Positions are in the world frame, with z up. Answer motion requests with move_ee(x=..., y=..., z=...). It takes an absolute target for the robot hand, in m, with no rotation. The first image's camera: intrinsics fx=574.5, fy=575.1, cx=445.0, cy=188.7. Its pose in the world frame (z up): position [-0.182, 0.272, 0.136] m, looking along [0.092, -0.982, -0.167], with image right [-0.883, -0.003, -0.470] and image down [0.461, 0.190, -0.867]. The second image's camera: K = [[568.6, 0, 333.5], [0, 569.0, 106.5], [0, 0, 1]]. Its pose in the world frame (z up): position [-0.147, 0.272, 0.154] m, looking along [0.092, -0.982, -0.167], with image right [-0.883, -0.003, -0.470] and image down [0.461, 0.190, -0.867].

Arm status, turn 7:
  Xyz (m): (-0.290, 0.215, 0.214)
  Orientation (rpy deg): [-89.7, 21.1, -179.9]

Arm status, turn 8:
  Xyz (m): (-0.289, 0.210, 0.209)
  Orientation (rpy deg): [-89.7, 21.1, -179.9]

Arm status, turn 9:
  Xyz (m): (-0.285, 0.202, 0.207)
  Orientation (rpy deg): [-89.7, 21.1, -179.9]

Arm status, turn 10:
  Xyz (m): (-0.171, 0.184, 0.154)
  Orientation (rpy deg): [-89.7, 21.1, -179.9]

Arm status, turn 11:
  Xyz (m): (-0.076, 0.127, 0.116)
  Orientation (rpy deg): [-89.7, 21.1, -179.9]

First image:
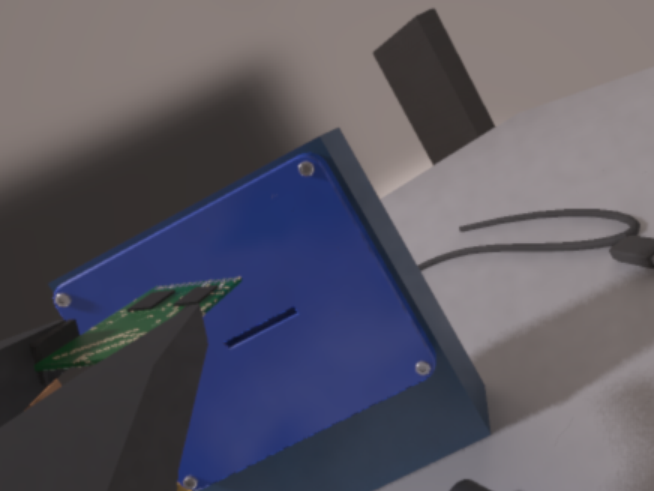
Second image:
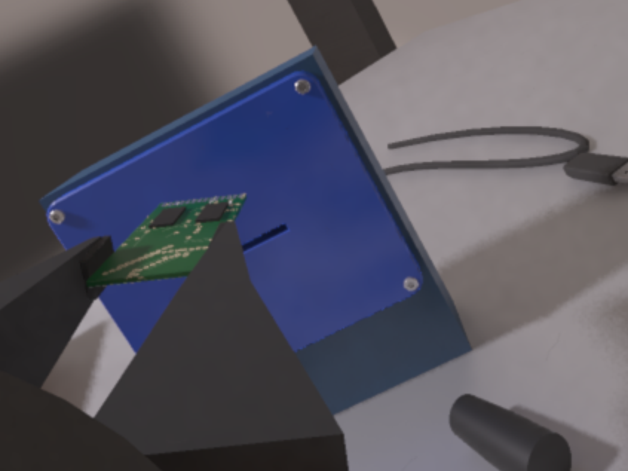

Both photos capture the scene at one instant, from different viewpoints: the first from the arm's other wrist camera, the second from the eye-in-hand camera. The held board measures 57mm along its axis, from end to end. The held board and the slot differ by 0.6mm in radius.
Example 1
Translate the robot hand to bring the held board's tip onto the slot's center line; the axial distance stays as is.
move_ee(x=-0.075, y=0.127, z=0.087)

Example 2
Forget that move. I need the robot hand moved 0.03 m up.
move_ee(x=-0.076, y=0.127, z=0.146)

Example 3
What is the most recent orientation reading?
[-89.7, 21.1, -179.9]
